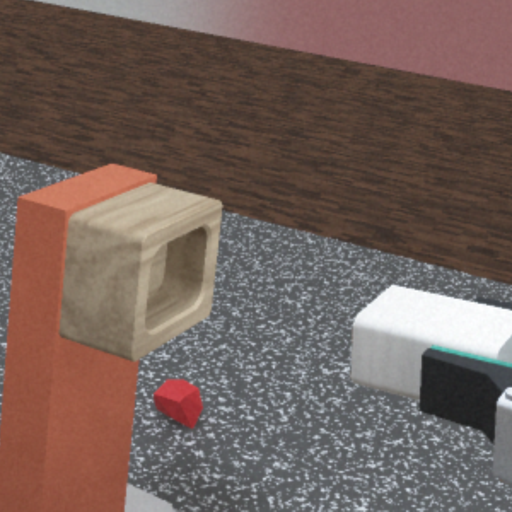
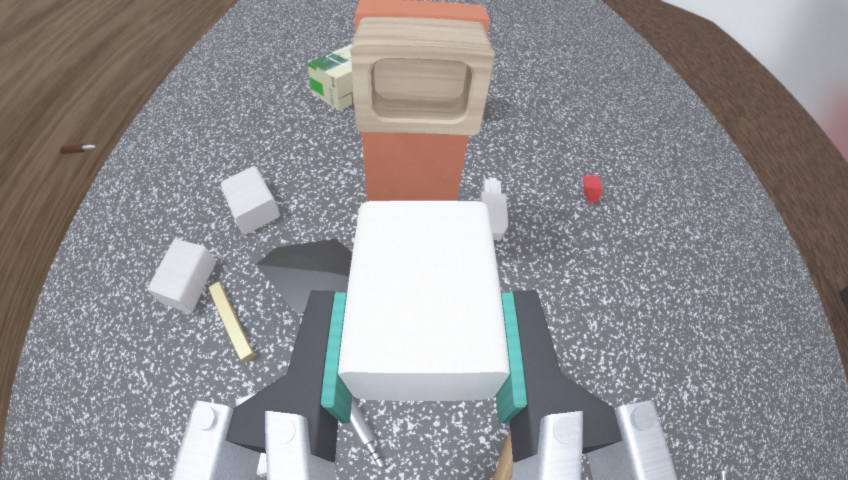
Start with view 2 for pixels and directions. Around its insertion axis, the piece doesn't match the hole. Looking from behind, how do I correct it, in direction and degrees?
Clockwise by 3°
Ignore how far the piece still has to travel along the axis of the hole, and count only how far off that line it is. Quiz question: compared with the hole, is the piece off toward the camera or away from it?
Toward it
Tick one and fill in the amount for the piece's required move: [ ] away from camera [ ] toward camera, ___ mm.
Away from camera, 0.8 mm
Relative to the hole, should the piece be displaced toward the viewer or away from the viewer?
Away from the viewer
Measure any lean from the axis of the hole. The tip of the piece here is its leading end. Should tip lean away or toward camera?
toward
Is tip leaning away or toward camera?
away
